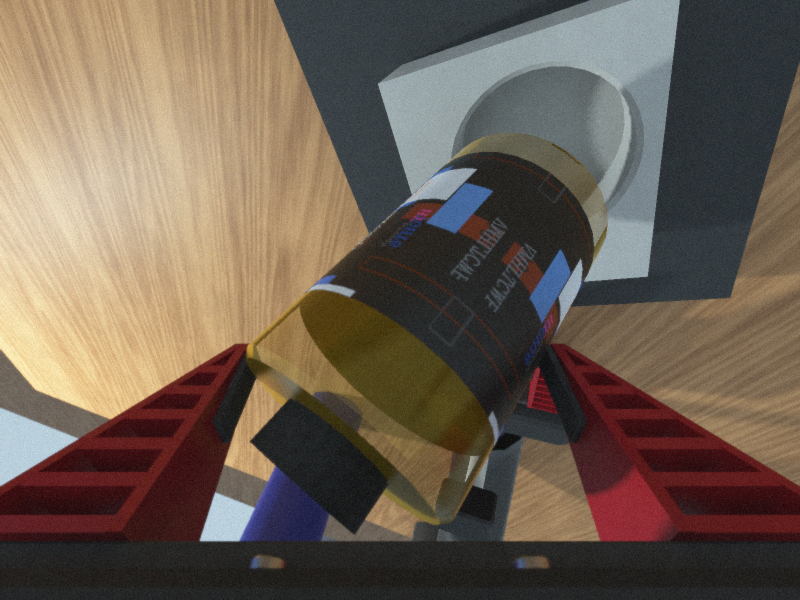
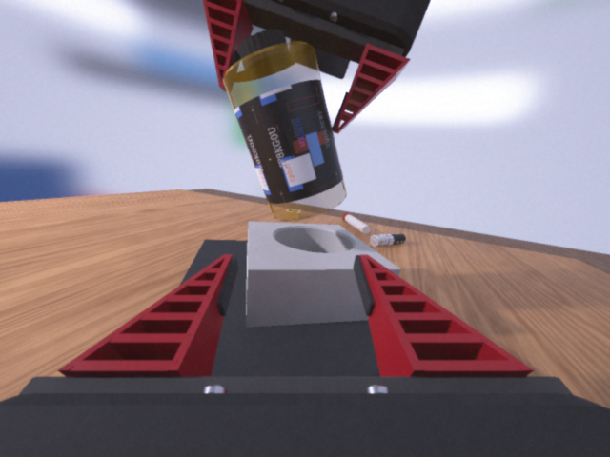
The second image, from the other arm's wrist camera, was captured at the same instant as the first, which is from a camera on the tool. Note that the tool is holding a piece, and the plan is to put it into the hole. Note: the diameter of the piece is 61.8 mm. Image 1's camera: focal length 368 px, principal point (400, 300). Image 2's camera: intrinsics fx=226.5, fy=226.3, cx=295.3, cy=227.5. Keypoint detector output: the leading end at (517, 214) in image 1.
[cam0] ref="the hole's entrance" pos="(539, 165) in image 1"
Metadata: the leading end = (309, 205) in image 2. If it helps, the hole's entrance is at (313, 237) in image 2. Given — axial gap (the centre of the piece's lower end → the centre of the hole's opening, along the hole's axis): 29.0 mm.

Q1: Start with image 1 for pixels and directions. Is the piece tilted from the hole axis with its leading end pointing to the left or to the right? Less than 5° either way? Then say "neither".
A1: right
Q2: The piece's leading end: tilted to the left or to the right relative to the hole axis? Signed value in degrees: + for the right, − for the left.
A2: +23
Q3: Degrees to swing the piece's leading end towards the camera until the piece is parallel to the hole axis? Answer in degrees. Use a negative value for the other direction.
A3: -5
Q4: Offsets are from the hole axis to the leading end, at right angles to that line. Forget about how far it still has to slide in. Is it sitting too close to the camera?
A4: No
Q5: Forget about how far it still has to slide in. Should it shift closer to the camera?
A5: Yes
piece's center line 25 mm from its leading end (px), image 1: (485, 254)
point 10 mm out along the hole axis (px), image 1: (539, 175)
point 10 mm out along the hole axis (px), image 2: (315, 226)
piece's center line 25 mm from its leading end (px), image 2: (300, 175)
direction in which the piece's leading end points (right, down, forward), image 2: [0.30, 0.88, 0.37]
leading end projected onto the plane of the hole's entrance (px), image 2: (305, 238)
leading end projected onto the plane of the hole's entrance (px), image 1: (518, 181)
